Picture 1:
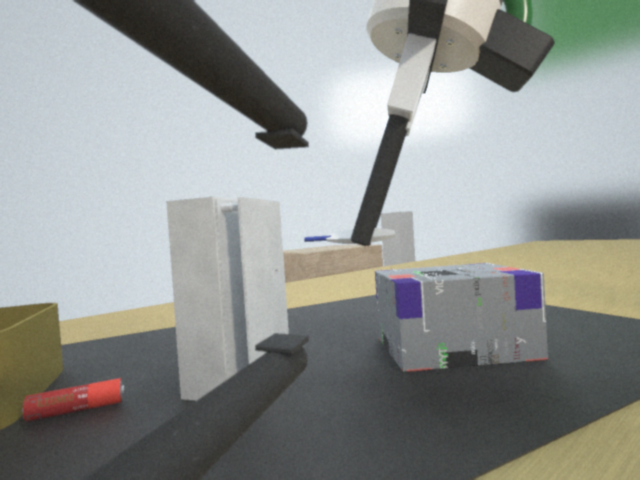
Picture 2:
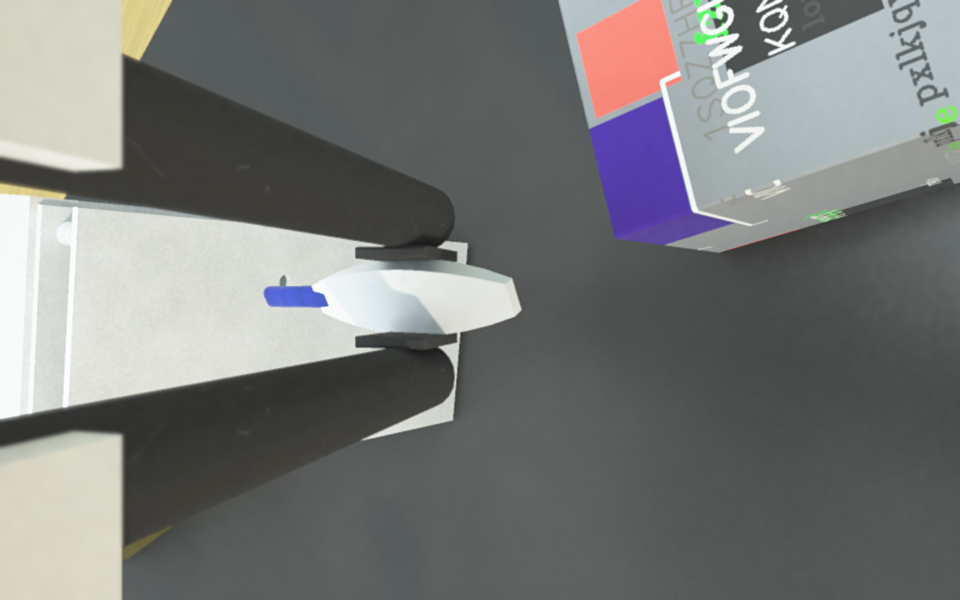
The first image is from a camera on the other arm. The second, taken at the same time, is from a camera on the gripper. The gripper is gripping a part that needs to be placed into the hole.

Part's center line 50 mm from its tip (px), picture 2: (462,297)
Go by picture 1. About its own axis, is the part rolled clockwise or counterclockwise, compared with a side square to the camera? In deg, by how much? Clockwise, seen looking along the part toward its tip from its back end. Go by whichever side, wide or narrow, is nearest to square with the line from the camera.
Can't tell exactly from this view: somewhere between 16 degrees clockwise and 54 degrees counterclockwise. I'd look again from closer, or from another side.
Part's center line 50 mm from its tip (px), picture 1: (379,234)
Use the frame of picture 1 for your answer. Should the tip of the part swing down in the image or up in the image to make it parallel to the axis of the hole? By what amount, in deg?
Up, 1 degree
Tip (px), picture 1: (304,239)
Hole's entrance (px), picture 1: (276,271)
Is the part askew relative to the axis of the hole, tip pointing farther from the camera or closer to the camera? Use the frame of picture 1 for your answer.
Closer
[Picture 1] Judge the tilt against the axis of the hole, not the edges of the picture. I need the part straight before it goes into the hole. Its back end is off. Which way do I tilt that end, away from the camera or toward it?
Toward the camera.
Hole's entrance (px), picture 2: (285,284)
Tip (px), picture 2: (270,296)
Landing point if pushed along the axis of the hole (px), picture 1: (274,241)
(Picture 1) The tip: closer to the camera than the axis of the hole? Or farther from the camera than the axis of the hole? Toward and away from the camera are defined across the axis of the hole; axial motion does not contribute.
Closer
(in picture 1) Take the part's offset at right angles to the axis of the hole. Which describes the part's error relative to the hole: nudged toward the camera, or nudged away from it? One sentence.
It's nudged toward the camera.
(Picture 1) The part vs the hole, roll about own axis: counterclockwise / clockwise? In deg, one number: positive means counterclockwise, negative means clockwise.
28
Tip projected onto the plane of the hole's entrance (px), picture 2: (206,285)
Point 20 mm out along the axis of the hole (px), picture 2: (340,293)
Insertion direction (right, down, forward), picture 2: [-0.80, -0.11, 0.60]
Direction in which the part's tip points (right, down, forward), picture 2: [-0.80, 0.00, 0.60]
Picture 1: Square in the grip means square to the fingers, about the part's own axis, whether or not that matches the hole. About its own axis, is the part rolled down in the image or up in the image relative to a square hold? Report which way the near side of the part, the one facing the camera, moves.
Down
